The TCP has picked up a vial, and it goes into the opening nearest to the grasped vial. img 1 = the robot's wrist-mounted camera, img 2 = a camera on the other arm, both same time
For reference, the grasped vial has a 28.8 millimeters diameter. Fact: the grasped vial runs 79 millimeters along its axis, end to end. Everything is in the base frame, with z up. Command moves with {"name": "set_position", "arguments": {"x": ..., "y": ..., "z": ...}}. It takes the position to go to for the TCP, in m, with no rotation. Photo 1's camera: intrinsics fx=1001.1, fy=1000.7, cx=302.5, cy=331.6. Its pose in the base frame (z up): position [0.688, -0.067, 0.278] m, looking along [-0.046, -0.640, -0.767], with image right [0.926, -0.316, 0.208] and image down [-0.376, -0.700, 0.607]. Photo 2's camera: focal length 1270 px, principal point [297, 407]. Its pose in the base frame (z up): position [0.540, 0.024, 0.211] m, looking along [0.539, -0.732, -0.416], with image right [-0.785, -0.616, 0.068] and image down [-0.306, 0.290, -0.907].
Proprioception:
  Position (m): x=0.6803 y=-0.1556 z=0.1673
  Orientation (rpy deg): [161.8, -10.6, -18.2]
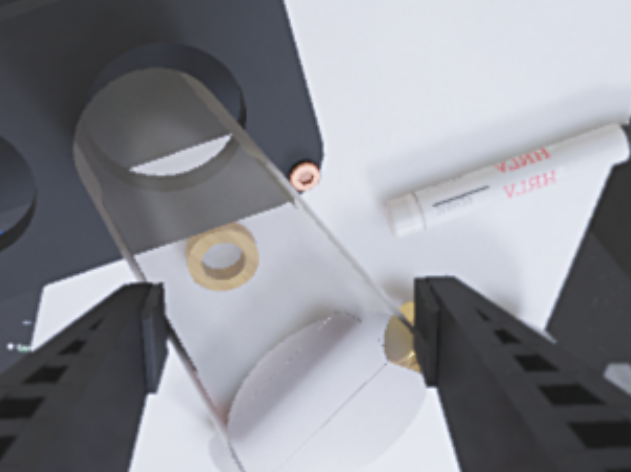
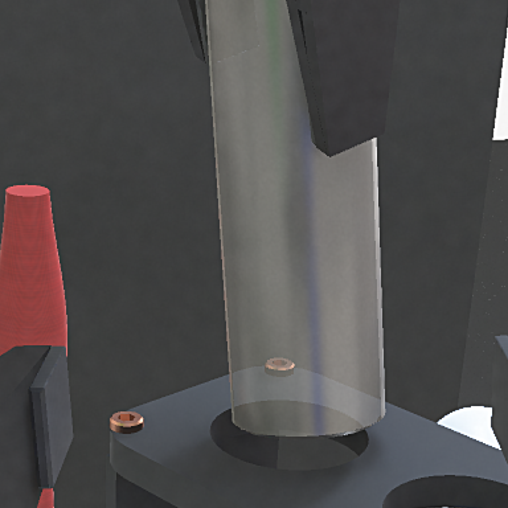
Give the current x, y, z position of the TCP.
x=0.6803 y=-0.1556 z=0.1673

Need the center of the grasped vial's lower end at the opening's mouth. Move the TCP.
{"name": "set_position", "arguments": {"x": 0.6843, "y": -0.1552, "z": 0.1633}}

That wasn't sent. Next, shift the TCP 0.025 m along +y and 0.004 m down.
{"name": "set_position", "arguments": {"x": 0.6803, "y": -0.1306, "z": 0.1633}}
